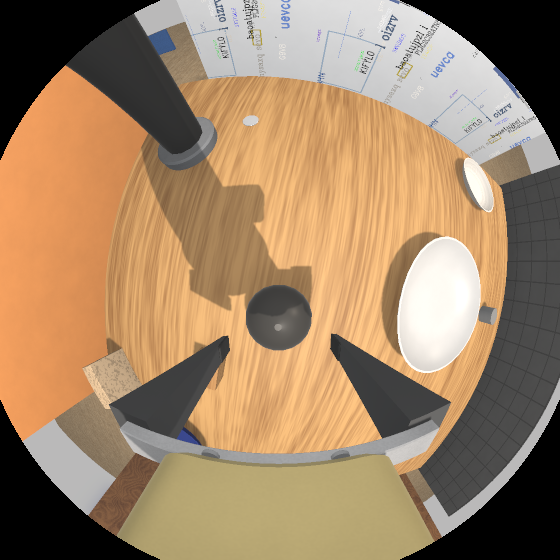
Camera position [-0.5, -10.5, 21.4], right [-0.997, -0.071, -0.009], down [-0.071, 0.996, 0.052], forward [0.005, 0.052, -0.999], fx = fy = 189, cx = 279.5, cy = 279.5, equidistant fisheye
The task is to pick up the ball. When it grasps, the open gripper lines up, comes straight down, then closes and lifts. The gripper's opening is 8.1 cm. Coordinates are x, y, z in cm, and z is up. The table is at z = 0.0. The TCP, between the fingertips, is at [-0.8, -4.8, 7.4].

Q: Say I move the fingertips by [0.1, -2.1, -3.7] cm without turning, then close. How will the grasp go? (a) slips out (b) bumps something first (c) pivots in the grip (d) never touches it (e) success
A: e

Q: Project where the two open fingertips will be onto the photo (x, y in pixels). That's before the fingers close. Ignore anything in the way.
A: [238, 308] and [322, 306]

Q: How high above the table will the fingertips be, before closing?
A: 3.7 cm

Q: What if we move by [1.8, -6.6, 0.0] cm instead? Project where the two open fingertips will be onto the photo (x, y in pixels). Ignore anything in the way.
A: [209, 258] and [315, 255]

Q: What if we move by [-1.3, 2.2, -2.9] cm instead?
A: [250, 354] and [332, 351]

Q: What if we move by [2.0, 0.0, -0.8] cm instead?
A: [209, 336] and [304, 337]

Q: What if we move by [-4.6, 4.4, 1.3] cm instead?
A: [282, 401] and [374, 390]

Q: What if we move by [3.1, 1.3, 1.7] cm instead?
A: [186, 358] and [291, 363]

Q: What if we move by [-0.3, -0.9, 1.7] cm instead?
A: [227, 340] and [341, 337]

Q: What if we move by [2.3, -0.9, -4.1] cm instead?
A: [218, 317] and [298, 317]
